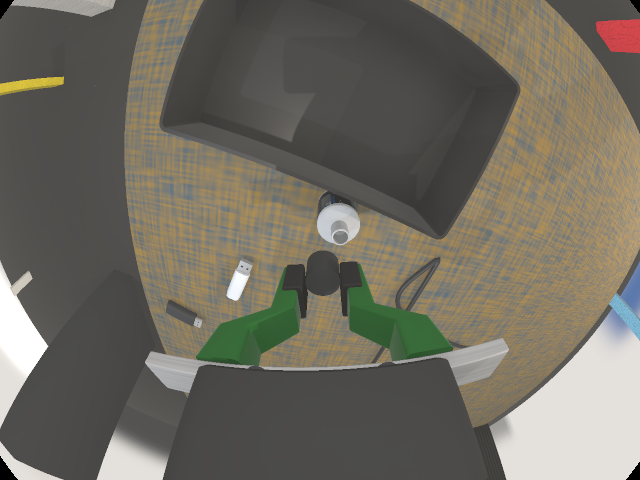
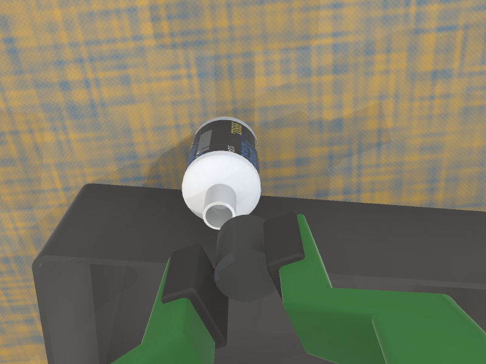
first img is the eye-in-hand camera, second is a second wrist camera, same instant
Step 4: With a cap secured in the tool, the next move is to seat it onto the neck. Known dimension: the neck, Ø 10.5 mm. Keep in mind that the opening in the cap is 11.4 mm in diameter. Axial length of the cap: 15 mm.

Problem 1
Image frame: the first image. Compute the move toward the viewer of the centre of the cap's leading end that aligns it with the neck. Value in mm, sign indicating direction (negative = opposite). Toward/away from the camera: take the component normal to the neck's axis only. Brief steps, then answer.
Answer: The first image: leading end at (322, 263), neck at (340, 237)
The second image: leading end at (247, 239), neck at (219, 216)
Let g be the gap along the axis, d the offset away from the first image's camera, and s the offset to the right in the first image
s ≈ -10.5 mm
In the first image it looks 11.7 mm out along the axis: 0.47 g + 0.88 d + 0.07 s = 11.7
In the second image it looks 5.5 mm out along the axis: 0.54 g - 0.74 d + 0.41 s = 5.5
Solving: g = 21.7 mm, d = 2.6 mm
Answer: 2.6
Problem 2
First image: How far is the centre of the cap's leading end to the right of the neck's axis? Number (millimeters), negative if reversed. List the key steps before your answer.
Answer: Leading end at (322, 263), neck at (340, 237)
Gap along the axis ≈ 21.7 mm
Pushed straight on, it lands at (322, 242)
Its miss has a component of 18.2 px to the left
Scale that way ≈ 1.73 px/mm
Offset = 18.2 / 1.73 = 10.5 mm
Answer: -10.5
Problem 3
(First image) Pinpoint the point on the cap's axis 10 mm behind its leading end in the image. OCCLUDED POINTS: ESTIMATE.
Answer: (322, 275)
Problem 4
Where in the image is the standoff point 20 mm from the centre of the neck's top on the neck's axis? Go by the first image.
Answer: (343, 256)
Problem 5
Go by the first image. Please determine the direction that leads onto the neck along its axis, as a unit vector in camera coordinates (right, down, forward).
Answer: [0.00, -0.47, 0.88]
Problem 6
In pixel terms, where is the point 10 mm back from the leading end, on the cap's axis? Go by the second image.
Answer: (247, 262)
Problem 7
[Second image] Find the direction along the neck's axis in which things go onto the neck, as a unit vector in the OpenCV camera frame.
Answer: [0.00, -0.47, 0.88]
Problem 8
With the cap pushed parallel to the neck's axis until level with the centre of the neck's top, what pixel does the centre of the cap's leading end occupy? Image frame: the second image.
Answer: (246, 198)
